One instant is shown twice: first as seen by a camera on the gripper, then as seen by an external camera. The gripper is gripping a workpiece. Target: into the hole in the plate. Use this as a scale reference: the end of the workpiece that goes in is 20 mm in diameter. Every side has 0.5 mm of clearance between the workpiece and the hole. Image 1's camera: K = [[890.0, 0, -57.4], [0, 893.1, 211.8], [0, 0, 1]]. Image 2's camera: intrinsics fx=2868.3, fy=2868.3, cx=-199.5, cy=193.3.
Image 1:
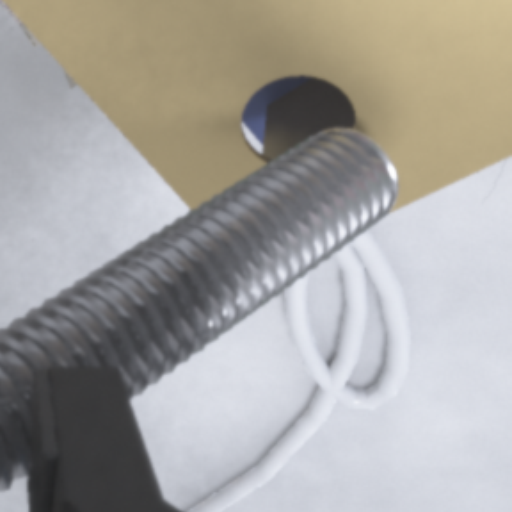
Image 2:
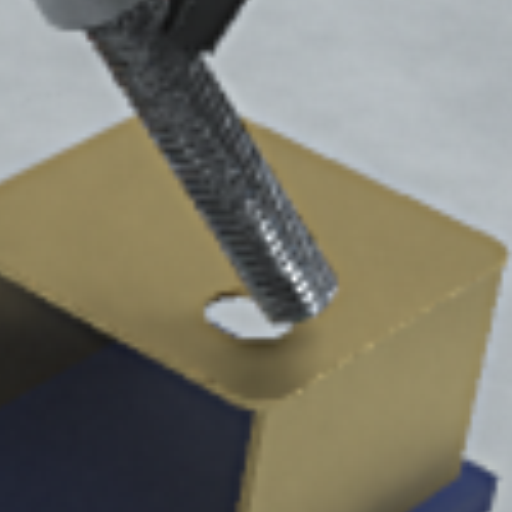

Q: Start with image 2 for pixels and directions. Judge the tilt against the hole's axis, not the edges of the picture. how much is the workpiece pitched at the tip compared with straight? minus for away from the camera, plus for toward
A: -12°

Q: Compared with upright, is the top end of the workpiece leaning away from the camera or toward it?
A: toward

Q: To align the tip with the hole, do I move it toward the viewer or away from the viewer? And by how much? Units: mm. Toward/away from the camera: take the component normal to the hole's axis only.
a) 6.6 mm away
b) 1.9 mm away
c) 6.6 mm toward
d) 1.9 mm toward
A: b

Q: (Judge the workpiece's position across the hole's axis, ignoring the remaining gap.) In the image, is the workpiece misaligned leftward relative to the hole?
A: No

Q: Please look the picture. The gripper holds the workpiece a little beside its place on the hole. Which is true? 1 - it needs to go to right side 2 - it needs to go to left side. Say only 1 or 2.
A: 2

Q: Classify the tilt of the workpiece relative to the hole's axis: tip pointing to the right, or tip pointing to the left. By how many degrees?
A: 32° right
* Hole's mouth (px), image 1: [297, 124]
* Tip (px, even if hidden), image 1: [350, 174]
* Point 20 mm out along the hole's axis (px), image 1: [294, 179]
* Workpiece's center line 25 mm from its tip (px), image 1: [266, 230]
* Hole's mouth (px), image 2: [249, 314]
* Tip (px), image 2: [300, 297]
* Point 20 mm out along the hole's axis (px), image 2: [260, 243]
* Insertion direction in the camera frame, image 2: [-0.05, 0.85, 0.52]
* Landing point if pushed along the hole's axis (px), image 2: [295, 326]
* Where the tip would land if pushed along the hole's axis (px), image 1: [349, 151]
